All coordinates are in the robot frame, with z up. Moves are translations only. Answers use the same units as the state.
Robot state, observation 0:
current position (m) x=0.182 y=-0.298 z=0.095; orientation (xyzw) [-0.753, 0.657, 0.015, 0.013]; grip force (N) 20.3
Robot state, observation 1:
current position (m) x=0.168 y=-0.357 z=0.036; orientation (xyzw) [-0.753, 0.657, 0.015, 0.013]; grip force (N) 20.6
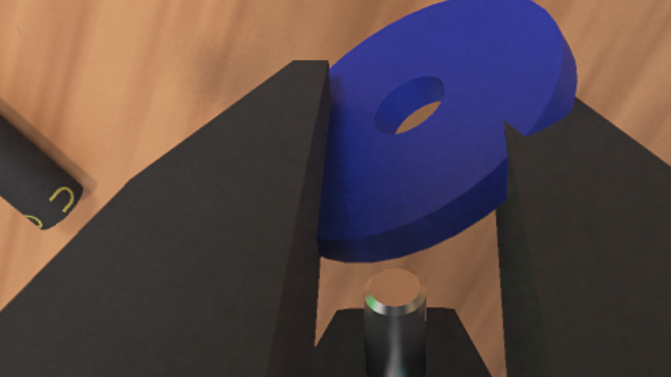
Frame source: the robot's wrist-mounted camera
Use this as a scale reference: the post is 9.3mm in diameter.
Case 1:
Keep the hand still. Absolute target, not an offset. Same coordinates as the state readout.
x=0.168 y=-0.357 z=0.036

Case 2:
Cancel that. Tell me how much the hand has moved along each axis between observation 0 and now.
x=-0.014 y=-0.059 z=-0.059
